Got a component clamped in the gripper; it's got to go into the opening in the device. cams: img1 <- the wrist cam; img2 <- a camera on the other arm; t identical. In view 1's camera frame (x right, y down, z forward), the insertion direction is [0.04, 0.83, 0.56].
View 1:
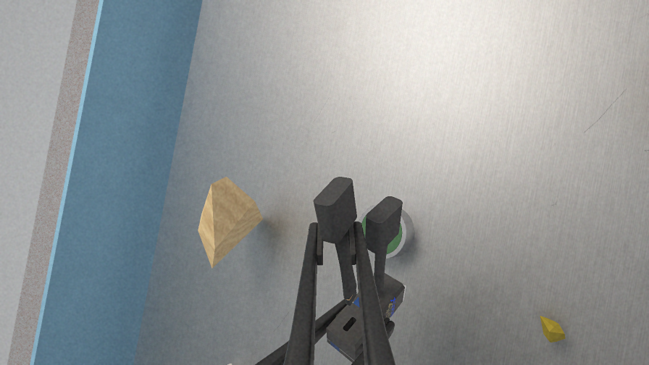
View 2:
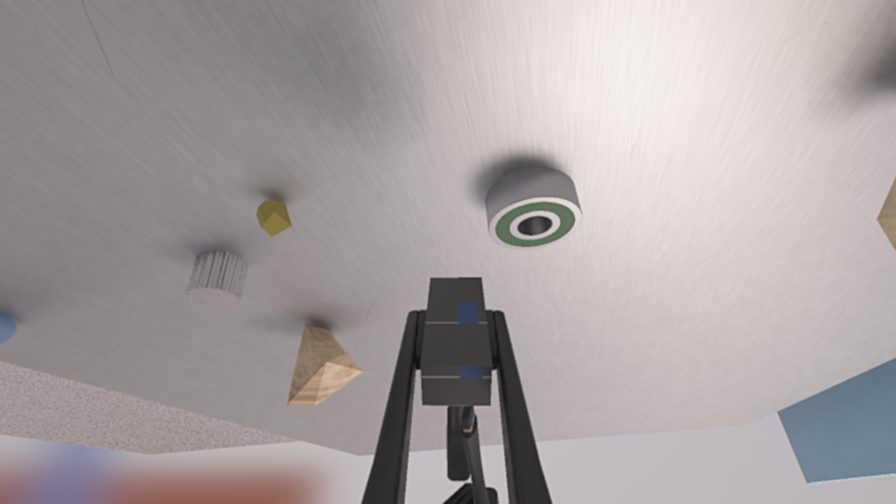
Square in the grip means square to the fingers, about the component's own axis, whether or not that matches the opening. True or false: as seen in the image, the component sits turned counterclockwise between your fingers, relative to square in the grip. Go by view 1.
False
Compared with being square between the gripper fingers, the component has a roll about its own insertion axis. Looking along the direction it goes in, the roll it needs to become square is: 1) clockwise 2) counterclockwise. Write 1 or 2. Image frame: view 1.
2
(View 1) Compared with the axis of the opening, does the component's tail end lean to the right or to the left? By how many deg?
Left, 7°
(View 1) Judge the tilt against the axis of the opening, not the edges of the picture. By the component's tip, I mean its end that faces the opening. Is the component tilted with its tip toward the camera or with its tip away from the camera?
It's tilted 3° with its tip toward the camera.
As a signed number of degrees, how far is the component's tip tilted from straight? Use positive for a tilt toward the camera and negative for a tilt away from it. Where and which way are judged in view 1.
+3°
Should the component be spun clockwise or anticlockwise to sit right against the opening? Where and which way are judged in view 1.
clockwise
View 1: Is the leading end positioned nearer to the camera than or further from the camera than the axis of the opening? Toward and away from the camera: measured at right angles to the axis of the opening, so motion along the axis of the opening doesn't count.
Further
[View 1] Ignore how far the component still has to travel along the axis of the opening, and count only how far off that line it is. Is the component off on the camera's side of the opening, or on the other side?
the other side
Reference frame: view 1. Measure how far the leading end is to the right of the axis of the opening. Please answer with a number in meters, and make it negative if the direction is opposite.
0.0009
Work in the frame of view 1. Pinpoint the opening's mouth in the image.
[349, 324]
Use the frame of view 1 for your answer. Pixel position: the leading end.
[351, 299]
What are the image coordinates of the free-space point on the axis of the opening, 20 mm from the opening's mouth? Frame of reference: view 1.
[349, 302]
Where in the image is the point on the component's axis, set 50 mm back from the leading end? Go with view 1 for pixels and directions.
[339, 228]
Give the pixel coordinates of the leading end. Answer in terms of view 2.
[467, 409]
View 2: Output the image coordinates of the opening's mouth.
[459, 387]
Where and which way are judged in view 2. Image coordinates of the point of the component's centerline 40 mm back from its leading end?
[479, 492]
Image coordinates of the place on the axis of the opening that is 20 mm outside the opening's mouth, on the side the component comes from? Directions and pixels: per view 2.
[459, 434]
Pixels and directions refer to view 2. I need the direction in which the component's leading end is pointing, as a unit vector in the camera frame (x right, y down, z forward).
[-0.13, -0.91, -0.38]
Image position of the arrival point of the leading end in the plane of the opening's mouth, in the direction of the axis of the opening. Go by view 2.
[467, 376]
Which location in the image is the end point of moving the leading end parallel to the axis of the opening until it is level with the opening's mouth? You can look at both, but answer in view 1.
[351, 314]
